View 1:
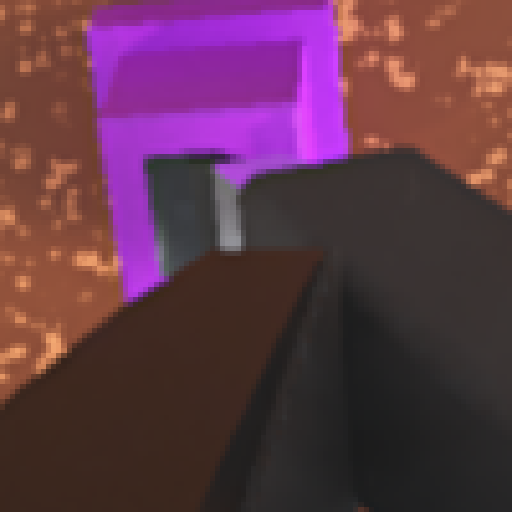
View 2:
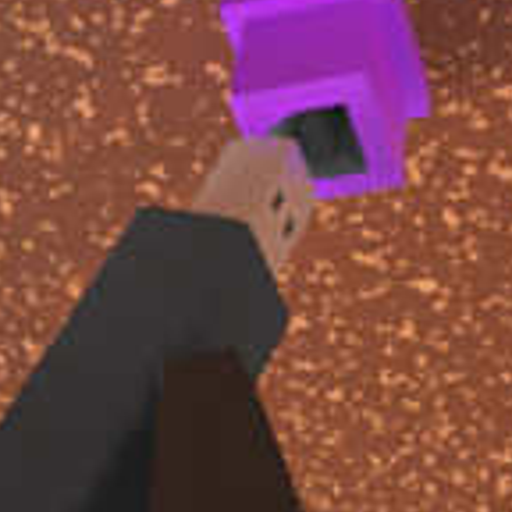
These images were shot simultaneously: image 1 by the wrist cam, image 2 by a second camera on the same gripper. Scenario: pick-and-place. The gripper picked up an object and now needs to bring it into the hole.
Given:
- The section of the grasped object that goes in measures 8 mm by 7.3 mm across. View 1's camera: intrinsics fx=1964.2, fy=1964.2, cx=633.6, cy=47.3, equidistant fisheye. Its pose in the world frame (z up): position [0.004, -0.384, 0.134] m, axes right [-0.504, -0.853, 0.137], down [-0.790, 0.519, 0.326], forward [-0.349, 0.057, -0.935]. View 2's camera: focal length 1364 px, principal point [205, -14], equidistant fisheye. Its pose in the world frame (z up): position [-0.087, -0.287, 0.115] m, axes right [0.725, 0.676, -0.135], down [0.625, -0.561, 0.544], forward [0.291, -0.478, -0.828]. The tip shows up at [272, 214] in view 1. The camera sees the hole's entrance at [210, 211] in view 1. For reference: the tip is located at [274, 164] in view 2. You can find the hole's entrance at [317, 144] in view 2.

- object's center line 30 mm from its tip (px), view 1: [463, 381]
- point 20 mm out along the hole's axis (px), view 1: [189, 358]
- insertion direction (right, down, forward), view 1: [-0.14, -0.33, 0.94]
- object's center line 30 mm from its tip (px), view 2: [120, 425]
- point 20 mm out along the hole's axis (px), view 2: [299, 300]
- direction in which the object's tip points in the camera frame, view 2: [0.44, -0.64, 0.63]
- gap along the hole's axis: 1.6 mm
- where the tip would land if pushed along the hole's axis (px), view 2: [275, 153]
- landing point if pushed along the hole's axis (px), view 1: [273, 204]

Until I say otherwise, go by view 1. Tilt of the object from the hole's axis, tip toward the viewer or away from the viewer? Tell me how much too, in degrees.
away, 9 deg

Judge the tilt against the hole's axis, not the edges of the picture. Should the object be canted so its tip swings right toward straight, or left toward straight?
Right

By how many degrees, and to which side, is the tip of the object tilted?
20° to the left

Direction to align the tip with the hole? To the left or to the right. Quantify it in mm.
left, 4.0 mm

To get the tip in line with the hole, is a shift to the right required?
no

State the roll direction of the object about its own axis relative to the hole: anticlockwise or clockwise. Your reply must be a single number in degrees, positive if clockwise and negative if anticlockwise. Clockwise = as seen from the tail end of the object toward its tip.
2

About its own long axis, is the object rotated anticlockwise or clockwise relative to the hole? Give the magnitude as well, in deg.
clockwise, 2 deg

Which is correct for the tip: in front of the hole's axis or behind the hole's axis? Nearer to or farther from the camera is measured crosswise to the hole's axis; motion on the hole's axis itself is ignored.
in front

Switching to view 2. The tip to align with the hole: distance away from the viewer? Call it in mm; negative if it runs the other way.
-1.7

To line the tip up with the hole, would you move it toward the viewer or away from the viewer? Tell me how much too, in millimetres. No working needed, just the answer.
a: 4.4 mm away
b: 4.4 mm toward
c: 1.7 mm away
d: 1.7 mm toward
d
